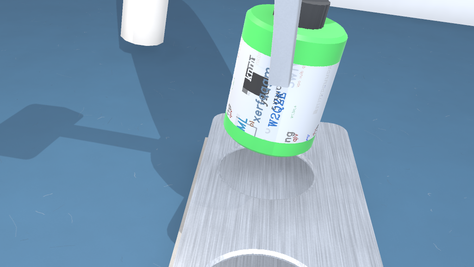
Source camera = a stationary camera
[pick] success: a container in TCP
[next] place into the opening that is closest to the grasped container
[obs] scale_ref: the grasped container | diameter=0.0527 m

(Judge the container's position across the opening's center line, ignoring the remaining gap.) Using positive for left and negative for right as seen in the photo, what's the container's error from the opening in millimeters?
+2.0 mm
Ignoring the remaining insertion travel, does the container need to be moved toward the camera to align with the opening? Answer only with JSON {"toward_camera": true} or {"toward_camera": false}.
{"toward_camera": false}
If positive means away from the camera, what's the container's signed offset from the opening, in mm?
-2.3 mm
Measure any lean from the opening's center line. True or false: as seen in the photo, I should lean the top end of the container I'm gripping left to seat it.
True
